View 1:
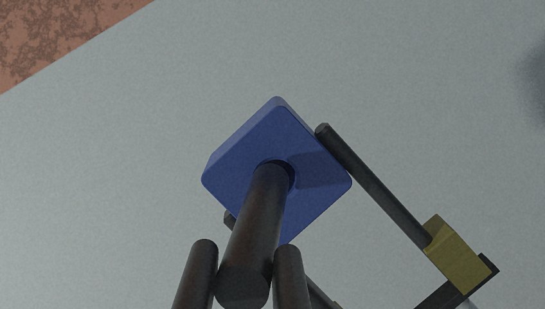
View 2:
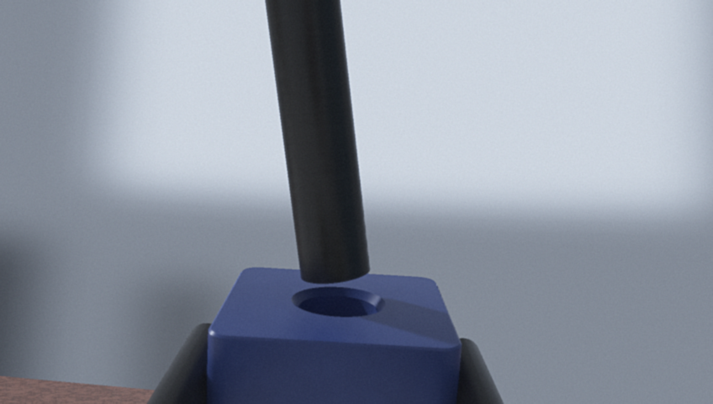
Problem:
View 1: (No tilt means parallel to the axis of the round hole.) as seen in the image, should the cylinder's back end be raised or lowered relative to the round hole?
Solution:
it should be raised.
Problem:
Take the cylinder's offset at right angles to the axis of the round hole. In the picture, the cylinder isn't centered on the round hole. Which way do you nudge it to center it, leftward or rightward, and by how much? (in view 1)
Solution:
Rightward, 3.1 mm
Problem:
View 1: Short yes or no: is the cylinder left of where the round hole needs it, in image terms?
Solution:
Yes
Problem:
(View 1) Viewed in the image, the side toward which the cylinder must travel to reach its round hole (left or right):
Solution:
Right
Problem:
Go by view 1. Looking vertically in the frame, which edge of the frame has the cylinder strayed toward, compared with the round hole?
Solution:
The top edge
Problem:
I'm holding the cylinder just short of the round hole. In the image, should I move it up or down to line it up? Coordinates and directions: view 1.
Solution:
down
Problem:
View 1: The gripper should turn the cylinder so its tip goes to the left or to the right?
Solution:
So the tip goes to the left.
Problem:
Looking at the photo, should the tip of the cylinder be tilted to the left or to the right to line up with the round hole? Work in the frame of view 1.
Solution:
To the left.
